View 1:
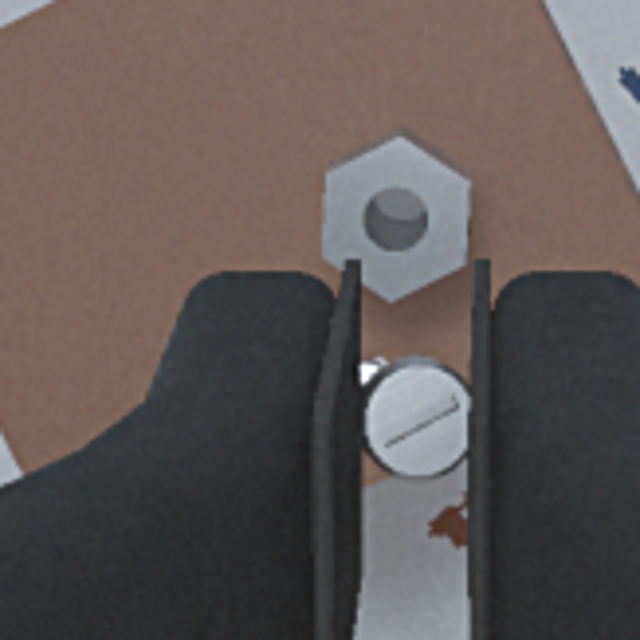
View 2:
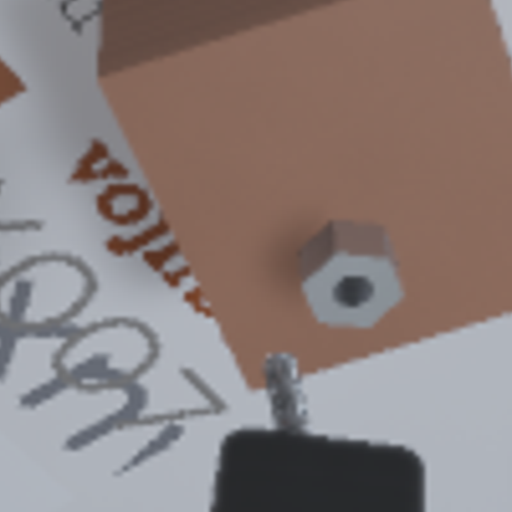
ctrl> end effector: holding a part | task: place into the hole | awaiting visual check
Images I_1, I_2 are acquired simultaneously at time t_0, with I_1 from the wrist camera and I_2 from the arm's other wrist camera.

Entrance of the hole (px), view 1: (395, 219)
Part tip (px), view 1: (375, 386)
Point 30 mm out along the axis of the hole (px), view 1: (369, 319)
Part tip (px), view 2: (279, 362)
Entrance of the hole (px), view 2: (353, 291)
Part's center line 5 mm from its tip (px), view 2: (289, 411)
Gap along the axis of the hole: 10.4 mm
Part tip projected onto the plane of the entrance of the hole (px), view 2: (273, 281)
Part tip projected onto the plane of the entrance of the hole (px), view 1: (384, 347)
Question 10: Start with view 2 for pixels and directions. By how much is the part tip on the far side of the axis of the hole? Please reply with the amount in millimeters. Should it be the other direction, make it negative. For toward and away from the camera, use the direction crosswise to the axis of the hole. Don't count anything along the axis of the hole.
-2.3
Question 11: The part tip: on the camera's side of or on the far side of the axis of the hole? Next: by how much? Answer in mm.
Camera's side, 2.3 mm
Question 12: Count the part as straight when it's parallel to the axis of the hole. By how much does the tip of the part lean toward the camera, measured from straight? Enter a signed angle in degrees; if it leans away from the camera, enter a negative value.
10°
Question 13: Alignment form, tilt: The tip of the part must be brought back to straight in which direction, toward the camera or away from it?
The tip must be brought back 10° away from the camera.
